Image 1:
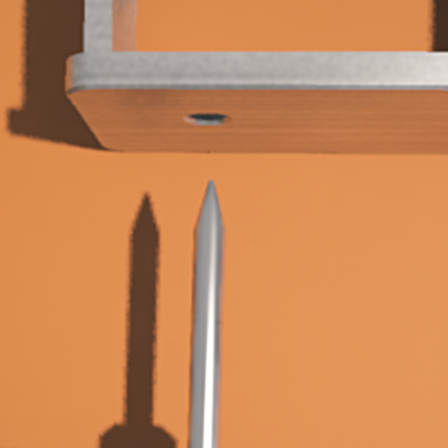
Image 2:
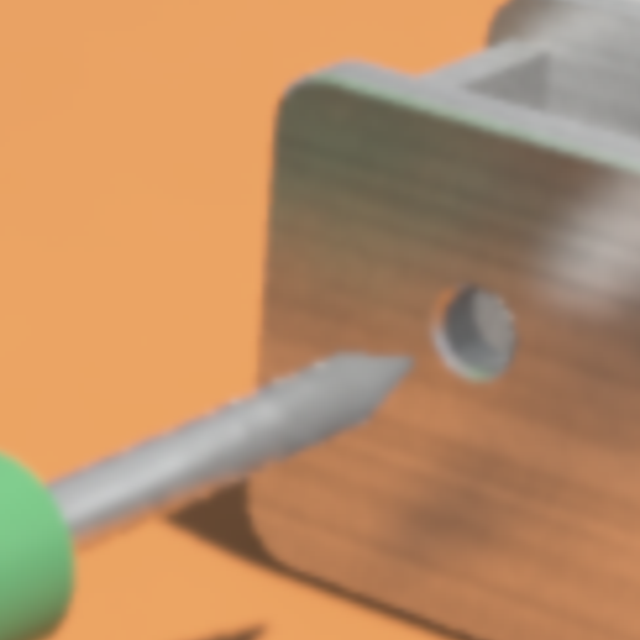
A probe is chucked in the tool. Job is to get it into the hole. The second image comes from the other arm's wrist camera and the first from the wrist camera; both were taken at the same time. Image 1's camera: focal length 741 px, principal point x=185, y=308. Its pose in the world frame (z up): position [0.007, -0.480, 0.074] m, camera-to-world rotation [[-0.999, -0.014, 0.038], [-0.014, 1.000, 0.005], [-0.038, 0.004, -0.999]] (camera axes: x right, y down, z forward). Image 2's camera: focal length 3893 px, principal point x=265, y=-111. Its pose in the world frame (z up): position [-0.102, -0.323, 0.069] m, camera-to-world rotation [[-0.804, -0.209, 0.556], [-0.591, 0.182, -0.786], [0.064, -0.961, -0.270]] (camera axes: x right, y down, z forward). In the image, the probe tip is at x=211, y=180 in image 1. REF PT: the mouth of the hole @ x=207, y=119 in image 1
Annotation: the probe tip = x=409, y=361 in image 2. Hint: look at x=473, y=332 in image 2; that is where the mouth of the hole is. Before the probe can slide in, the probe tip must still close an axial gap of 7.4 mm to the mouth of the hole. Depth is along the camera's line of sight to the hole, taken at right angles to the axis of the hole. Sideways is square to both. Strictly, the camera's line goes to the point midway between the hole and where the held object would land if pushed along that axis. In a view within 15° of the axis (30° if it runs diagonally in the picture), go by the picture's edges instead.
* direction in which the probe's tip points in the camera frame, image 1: [0.03, -1.00, 0.01]
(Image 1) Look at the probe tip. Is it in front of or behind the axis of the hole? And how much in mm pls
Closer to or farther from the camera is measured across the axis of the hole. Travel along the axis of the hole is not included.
in front, 0.5 mm
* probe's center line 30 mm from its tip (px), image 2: x=68, y=516
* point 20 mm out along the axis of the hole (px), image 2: x=269, y=432
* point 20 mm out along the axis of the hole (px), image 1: x=205, y=285
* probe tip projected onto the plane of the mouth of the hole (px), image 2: x=481, y=326
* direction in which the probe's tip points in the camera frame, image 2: [0.60, -0.16, 0.78]
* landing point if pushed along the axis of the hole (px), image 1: x=212, y=118
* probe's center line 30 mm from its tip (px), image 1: x=204, y=431
